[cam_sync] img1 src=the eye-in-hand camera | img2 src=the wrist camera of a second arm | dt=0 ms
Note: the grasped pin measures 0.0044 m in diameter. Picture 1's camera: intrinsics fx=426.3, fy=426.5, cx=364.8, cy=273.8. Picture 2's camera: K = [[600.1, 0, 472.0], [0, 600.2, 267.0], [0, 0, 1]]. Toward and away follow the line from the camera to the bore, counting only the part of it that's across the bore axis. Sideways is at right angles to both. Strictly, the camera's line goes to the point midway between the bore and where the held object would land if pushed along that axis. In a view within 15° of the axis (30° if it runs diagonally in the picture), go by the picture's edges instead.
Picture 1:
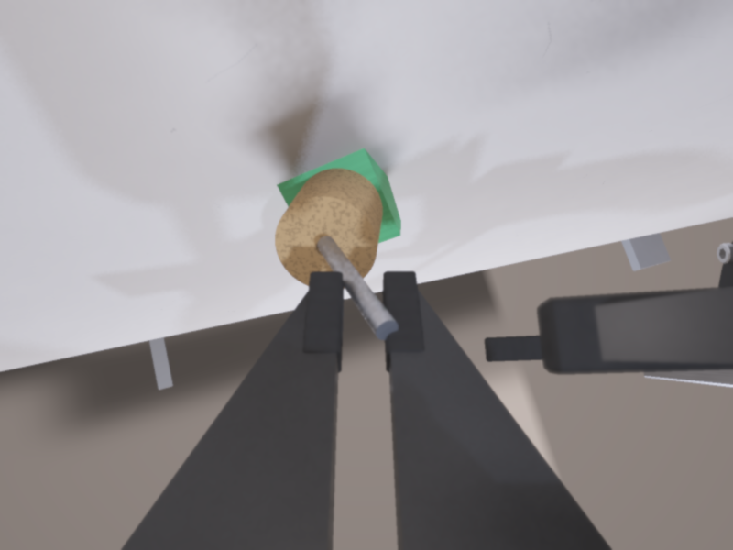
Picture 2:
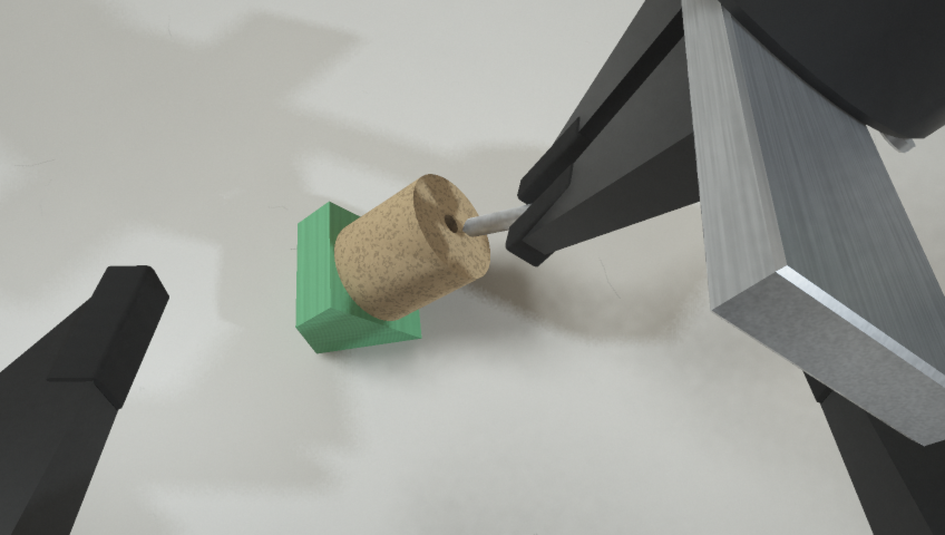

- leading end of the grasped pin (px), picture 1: (322, 239)
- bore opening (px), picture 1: (324, 249)
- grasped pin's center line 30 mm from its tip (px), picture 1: (366, 301)
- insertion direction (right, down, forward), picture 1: [0.09, -0.48, 0.87]
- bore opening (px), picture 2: (452, 222)
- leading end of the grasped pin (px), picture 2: (465, 229)
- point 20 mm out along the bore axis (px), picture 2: (521, 181)
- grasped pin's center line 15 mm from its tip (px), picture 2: (506, 220)
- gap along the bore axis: 0.12 cm
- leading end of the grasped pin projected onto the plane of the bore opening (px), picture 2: (461, 231)
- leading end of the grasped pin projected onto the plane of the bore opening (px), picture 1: (323, 237)
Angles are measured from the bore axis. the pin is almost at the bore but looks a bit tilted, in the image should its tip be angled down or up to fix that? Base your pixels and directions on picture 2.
its tip should be angled down.
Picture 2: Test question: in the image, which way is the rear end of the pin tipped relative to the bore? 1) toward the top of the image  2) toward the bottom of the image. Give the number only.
2
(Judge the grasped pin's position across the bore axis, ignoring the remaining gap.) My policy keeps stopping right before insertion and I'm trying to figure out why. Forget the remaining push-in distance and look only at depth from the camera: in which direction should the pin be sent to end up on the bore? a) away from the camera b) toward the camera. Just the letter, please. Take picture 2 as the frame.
b
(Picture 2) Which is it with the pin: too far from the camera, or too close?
Too far from the camera, 1.6 mm.
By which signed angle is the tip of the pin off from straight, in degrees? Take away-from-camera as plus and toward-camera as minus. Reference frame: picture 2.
+25°
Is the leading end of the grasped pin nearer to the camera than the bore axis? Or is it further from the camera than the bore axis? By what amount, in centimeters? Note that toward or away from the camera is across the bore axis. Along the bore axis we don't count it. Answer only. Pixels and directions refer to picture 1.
nearer, 0.29 cm
